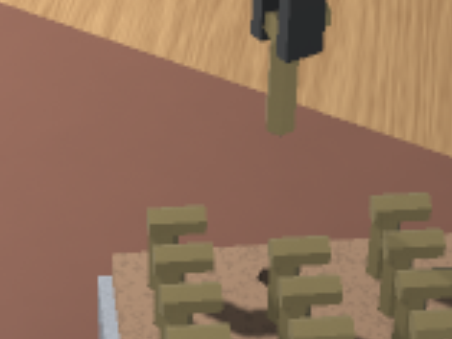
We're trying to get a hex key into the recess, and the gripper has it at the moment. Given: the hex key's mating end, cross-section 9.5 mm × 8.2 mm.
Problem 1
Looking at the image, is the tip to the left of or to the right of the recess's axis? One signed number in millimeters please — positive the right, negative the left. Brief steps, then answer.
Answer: Tip at [279, 128], recess at [272, 277]
Gap along the axis ≈ 56.1 mm
Pushed straight in, it lands at [270, 272]
Its miss has a component of 1.9 px to the left
Scale that way ≈ 3.15 px/mm
Offset = 1.9 / 3.15 = 0.6 mm
So: -0.6
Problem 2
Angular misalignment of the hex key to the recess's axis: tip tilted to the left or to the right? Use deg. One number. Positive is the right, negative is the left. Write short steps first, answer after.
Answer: Tip at [279, 128]
20 mm back along its center line: [283, 71]
If it were straight, that would be at [283, 71]
The difference has a component of 0.0 px to the left
At about 3.45 px/mm, that's 0.0 / 3.45 = 0.0 mm
Its top leans asin(0.0 / 20) = 0° that way
So: 0
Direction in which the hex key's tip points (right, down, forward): [-0.01, 0.79, 0.61]
